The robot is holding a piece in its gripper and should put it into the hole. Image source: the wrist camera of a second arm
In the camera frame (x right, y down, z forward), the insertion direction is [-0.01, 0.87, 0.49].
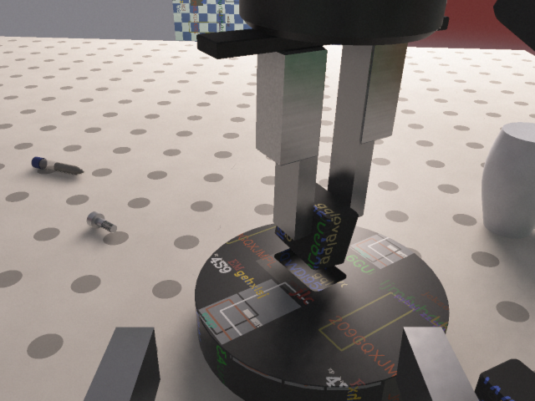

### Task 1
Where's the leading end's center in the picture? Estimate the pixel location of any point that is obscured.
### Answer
(308, 248)
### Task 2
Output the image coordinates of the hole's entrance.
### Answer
(309, 265)
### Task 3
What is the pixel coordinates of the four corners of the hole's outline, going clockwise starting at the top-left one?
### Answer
(271, 255), (304, 242), (349, 277), (315, 293)
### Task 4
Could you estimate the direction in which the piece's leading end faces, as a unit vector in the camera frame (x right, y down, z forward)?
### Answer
[-0.19, 0.87, 0.45]
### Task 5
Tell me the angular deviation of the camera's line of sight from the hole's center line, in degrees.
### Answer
53
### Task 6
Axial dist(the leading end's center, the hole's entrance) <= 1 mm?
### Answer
No
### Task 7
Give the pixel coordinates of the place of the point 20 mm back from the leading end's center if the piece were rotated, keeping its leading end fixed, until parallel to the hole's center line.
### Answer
(309, 217)
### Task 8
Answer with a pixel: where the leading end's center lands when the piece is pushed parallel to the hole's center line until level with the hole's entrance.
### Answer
(307, 263)
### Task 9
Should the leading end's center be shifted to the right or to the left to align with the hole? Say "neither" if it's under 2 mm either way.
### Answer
neither
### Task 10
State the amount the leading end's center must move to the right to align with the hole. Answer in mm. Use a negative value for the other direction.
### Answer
1.3
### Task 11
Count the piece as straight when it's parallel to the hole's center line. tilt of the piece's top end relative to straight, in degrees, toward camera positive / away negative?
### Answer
-3°
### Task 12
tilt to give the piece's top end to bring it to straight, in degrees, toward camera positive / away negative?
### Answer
+3°
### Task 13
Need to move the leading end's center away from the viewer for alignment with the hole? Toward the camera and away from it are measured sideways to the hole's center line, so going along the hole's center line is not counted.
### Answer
No
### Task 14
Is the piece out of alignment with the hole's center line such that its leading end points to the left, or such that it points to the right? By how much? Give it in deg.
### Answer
10° left
